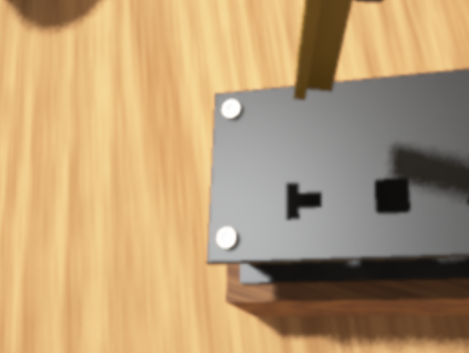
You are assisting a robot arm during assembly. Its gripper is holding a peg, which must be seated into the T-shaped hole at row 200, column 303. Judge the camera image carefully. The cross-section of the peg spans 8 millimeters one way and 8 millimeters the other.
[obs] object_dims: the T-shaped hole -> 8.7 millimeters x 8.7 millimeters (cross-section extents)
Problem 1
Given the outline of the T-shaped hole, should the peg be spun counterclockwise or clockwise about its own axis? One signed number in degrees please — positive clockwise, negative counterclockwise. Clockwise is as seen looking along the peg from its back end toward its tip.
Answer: -4
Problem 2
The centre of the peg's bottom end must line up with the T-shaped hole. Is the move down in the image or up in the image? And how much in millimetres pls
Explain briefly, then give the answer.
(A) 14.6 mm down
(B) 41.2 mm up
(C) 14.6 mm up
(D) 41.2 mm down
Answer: Tip at (313, 83), T-shaped hole at (303, 200)
Gap along the axis ≈ 33.5 mm
Pushed straight in, it lands at (349, 135)
Its miss has a component of 59.7 px up in the image
Scale that way ≈ 4.08 px/mm
Offset = 59.7 / 4.08 = 14.6 mm
Answer: A
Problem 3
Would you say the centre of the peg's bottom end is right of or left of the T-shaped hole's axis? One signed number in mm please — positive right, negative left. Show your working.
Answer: Tip at (313, 83), T-shaped hole at (303, 200)
Gap along the axis ≈ 33.5 mm
Pushed straight in, it lands at (349, 135)
Its miss has a component of 49.9 px right
Scale that way ≈ 4.05 px/mm
Offset = 49.9 / 4.05 = 12.3 mm
Answer: 12.3
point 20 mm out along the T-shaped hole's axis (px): (279, 176)
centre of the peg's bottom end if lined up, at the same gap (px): (260, 157)
